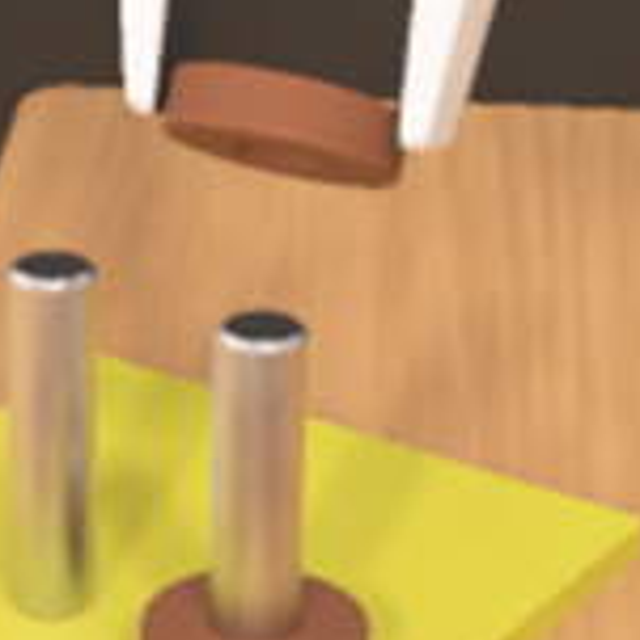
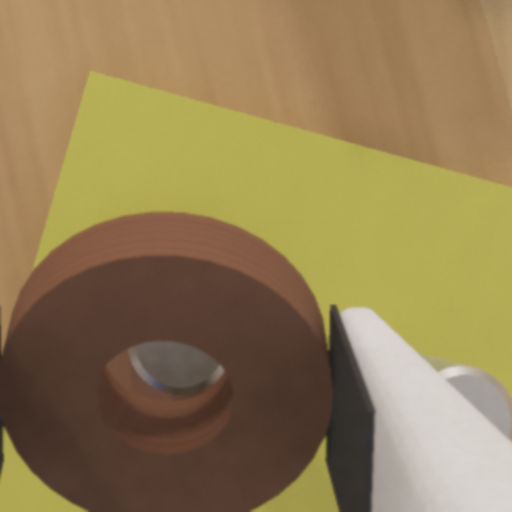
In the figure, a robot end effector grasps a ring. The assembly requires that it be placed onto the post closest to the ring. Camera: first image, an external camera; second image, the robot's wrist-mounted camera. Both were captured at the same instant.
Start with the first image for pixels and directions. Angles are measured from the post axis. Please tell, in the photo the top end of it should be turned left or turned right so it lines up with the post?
left
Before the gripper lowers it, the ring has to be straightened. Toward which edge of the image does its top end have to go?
Left
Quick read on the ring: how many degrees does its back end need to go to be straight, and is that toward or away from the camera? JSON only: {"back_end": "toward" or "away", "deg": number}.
{"back_end": "toward", "deg": 31}
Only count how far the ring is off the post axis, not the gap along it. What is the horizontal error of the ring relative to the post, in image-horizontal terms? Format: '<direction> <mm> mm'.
right 1.7 mm
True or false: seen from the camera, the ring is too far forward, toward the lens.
True
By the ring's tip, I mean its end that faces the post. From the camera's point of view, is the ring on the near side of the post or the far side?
The near side.
